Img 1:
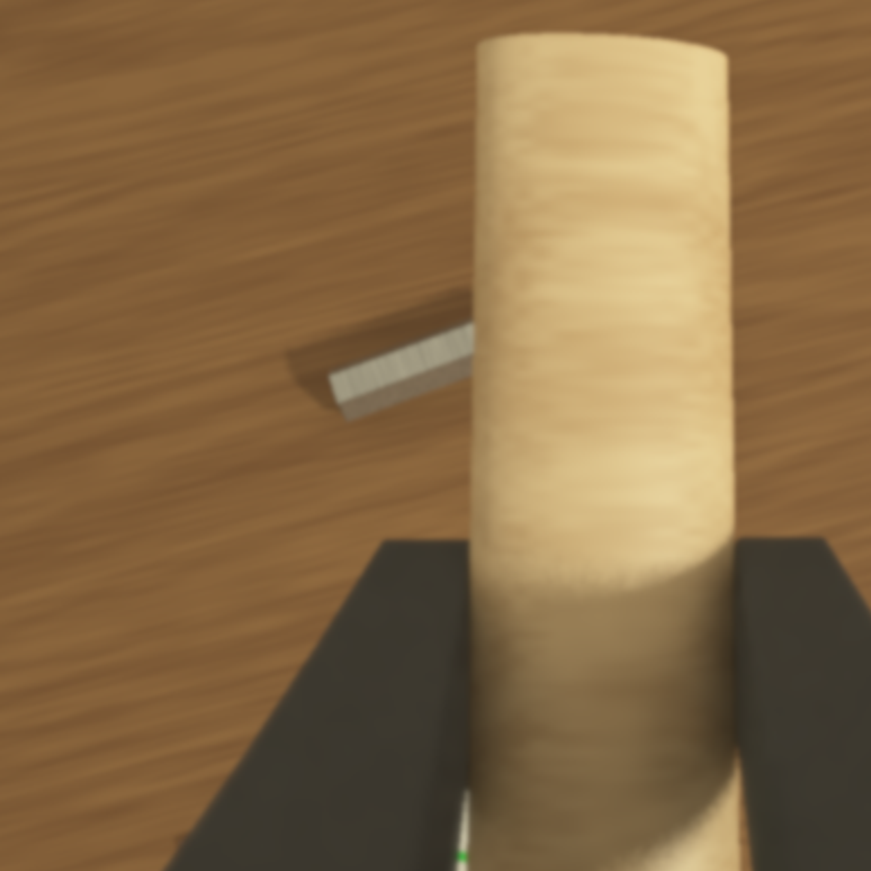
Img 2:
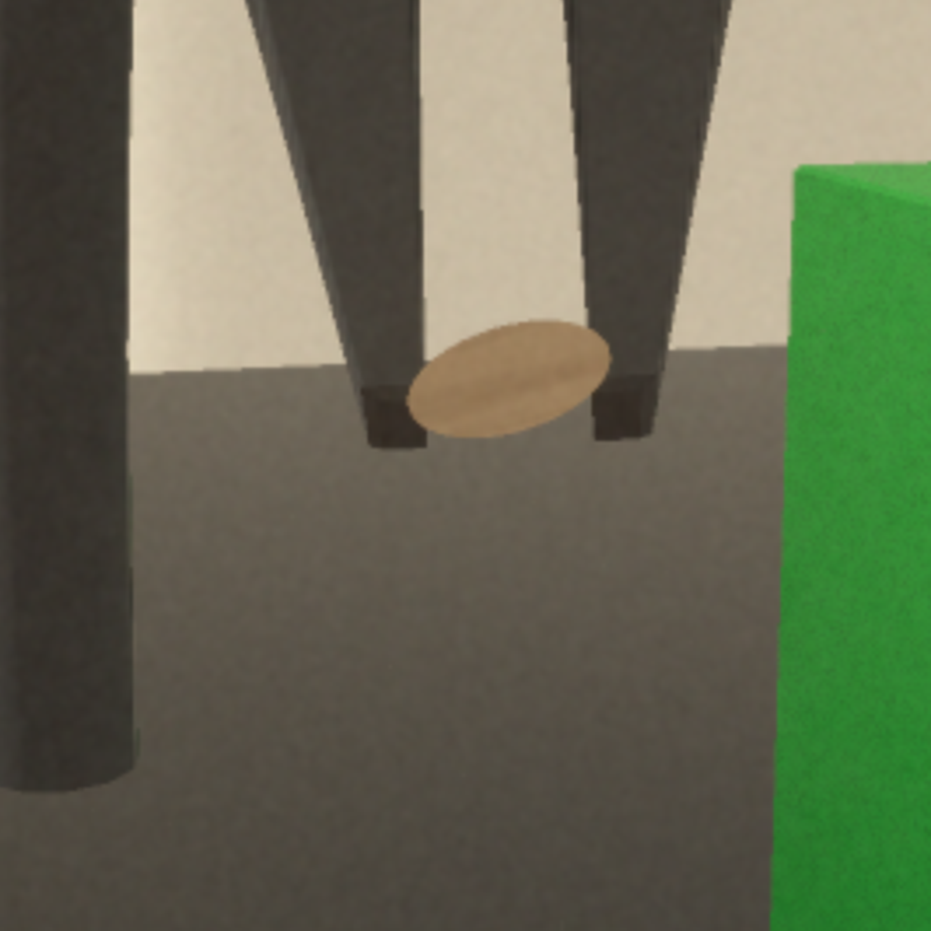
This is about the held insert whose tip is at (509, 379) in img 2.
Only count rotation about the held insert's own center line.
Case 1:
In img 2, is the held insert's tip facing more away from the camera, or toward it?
Toward
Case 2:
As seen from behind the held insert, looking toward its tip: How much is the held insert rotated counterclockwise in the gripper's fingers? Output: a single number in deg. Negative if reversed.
-14
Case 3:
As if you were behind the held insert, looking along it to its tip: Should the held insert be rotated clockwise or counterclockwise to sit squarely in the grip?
Counterclockwise
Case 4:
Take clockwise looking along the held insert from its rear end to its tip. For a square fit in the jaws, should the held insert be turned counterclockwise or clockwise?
Counterclockwise
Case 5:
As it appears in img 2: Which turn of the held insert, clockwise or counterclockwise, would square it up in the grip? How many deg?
14° clockwise
